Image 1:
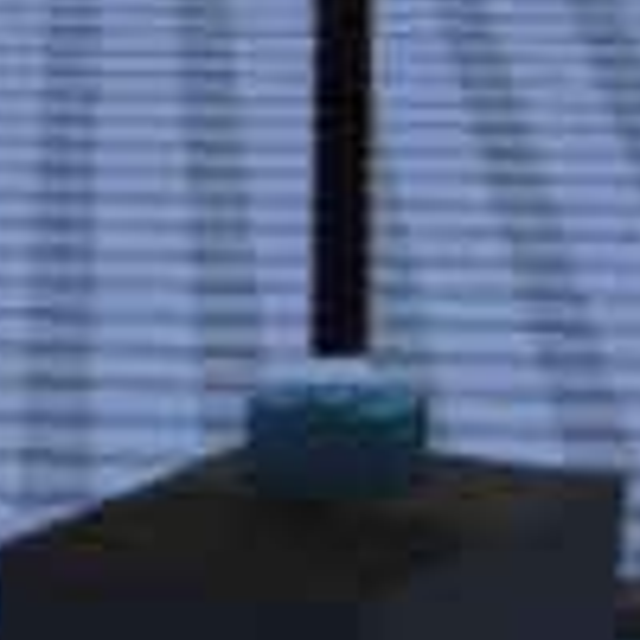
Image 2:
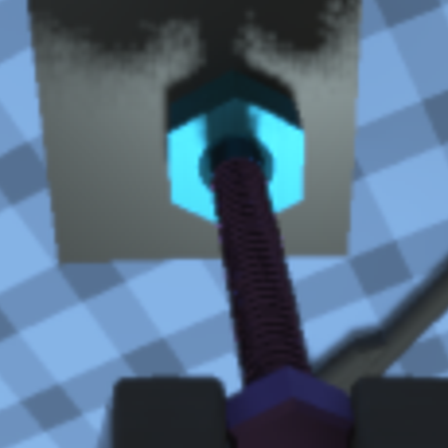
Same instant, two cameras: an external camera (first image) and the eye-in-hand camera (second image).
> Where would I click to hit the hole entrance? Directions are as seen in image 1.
[339, 398]
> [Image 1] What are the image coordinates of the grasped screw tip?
[339, 353]
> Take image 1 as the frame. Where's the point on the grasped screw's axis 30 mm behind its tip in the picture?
[343, 22]
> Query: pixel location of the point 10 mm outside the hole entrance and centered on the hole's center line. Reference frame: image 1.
[346, 290]
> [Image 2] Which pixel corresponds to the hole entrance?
[236, 167]
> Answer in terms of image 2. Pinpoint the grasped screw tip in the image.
[238, 180]
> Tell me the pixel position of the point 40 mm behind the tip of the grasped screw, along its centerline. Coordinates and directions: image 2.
[287, 436]
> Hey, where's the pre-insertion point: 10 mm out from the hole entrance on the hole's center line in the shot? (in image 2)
[240, 213]
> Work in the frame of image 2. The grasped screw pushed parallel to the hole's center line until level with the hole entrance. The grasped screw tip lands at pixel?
[236, 161]
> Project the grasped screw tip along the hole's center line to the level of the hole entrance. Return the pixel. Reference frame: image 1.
[336, 399]
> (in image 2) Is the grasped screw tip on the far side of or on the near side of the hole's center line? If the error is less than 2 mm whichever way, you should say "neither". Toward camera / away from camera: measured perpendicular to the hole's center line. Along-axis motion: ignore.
neither
